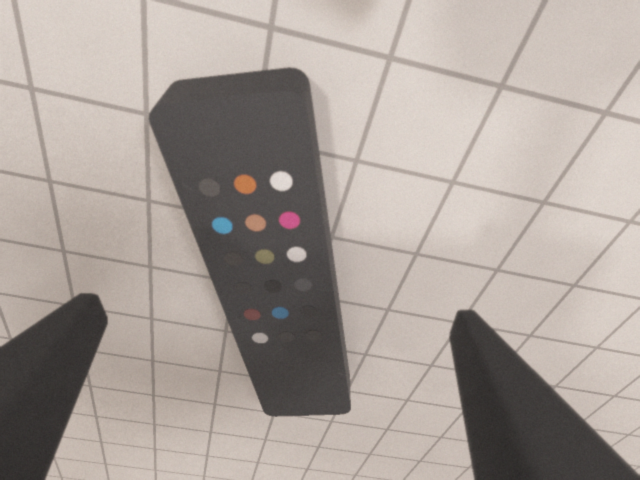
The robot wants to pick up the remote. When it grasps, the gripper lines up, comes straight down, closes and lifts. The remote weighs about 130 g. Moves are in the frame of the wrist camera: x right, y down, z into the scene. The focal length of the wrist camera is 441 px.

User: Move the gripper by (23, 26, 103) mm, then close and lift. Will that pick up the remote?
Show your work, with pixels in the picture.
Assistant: Open fingertips: (257, 329) and (436, 337)
Their height above the table: 7 mm
Way in: a finger hits the remote at (253, 343).
Answer: No

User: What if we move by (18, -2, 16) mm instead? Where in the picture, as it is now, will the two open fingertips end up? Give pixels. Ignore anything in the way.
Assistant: (196, 290) and (501, 303)

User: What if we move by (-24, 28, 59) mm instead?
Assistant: (116, 356) and (342, 366)

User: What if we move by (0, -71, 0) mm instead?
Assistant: (103, 16) and (453, 31)

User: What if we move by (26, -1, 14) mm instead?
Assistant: (223, 296) and (531, 309)

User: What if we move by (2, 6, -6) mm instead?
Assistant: (100, 336) and (469, 352)

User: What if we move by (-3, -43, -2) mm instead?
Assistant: (87, 130) and (444, 145)
